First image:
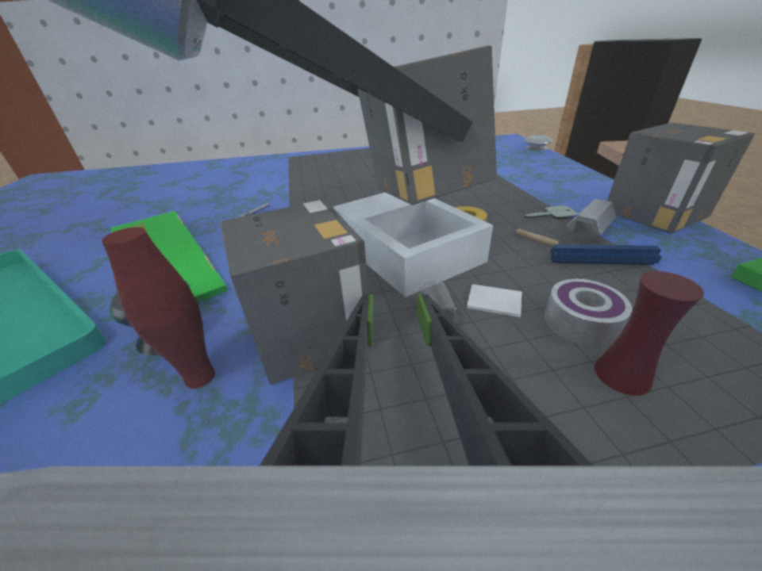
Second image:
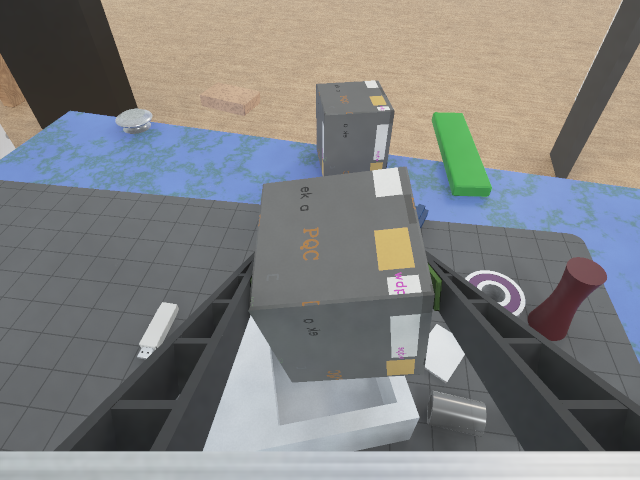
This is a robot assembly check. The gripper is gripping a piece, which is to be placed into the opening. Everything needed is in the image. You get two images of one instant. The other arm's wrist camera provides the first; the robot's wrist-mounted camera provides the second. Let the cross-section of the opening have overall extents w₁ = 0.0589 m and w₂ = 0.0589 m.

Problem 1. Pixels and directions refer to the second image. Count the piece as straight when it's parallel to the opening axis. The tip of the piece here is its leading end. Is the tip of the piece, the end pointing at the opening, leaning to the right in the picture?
Yes
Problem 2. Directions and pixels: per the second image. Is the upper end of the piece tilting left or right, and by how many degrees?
Left, 8 degrees
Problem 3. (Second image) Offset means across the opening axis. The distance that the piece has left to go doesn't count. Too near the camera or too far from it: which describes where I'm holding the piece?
Too far from it.
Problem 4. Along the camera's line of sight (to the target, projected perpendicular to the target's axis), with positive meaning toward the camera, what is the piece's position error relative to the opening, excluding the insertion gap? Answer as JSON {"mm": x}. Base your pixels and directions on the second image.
{"mm": -5.4}
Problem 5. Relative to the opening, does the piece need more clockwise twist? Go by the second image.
No.
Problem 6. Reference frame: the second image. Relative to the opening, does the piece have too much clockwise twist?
Yes.
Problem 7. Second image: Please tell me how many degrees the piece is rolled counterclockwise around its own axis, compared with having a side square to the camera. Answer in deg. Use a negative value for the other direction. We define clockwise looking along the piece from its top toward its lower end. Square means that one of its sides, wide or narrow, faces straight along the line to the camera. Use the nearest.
-7
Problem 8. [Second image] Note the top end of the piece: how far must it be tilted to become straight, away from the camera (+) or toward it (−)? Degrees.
7°
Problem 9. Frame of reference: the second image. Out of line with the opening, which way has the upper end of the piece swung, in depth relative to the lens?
Toward the lens
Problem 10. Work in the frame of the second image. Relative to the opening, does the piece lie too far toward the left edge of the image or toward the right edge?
It lies too far toward the right edge.
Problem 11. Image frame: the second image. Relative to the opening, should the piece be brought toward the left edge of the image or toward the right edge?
It should be brought toward the left edge.
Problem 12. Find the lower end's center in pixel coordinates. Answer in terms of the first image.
(432, 184)
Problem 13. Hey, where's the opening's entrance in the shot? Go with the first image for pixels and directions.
(418, 221)
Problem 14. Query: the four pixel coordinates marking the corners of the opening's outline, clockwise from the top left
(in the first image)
(364, 218), (425, 200), (475, 224), (408, 248)
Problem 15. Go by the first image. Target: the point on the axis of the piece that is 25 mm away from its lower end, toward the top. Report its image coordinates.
(427, 145)
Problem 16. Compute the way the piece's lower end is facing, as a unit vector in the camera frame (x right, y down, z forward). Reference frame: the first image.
[0.21, 0.85, 0.48]
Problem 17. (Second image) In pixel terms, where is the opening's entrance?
(326, 358)
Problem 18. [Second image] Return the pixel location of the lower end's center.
(352, 319)
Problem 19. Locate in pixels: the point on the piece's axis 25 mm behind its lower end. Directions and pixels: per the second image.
(347, 293)
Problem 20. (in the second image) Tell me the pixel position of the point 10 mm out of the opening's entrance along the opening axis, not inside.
(327, 349)
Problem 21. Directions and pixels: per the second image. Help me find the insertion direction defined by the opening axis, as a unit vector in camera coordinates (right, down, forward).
[0.00, 0.70, 0.71]
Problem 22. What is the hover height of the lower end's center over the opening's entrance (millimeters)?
30.7
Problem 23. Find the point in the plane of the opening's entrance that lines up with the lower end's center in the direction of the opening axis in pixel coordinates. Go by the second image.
(349, 351)
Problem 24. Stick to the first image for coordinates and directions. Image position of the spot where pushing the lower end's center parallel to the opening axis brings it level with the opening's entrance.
(431, 226)
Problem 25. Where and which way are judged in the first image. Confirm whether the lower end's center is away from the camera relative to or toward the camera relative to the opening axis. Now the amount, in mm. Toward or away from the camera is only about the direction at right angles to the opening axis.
9.0 mm toward
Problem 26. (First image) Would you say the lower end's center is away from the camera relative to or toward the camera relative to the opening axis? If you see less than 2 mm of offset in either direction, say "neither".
Toward
